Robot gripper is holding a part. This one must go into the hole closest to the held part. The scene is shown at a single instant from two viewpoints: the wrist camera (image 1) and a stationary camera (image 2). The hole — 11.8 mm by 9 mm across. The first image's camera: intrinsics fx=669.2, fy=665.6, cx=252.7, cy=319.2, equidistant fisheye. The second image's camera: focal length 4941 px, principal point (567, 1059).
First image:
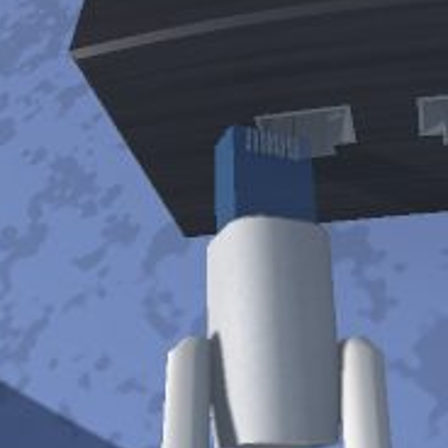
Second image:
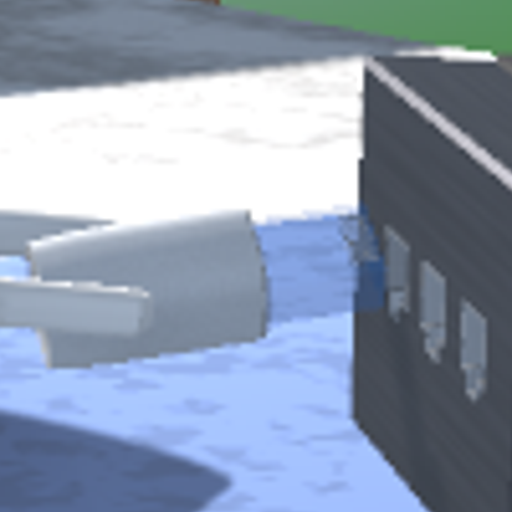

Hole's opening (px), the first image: (306, 129)
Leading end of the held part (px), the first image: (262, 141)
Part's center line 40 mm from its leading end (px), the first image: (275, 429)
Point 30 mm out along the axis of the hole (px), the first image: (310, 323)
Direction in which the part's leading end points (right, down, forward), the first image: [-0.04, -0.96, 0.28]
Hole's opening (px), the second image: (396, 267)
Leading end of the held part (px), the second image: (374, 254)
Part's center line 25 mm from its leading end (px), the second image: (176, 285)
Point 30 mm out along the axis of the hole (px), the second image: (153, 265)
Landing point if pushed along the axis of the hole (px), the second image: (387, 254)
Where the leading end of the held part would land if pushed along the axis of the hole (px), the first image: (262, 133)
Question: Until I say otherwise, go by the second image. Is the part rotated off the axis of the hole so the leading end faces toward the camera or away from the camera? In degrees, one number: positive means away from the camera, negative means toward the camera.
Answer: 0
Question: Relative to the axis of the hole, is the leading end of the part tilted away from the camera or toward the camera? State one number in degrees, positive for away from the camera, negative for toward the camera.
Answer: 0
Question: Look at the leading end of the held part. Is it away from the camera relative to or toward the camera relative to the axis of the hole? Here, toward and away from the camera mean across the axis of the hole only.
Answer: Away
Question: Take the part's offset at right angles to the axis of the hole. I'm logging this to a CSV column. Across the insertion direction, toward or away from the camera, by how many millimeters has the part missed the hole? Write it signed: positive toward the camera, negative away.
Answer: -6
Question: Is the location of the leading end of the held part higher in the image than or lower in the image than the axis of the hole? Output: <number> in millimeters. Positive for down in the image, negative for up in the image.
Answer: -2
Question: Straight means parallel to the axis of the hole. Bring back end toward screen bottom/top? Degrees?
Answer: Toward screen top, 9°
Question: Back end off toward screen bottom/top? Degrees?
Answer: Toward screen bottom, 9°
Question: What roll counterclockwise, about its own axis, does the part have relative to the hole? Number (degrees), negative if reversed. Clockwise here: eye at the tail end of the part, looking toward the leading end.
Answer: -37
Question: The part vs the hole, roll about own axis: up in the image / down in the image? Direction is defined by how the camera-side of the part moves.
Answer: Down
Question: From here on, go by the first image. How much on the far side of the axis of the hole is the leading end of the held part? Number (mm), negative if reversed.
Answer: 1
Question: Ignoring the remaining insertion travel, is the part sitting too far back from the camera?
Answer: Yes.
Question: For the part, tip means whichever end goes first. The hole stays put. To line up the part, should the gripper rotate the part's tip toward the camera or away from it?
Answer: Rotate the tip 9° away from the camera.
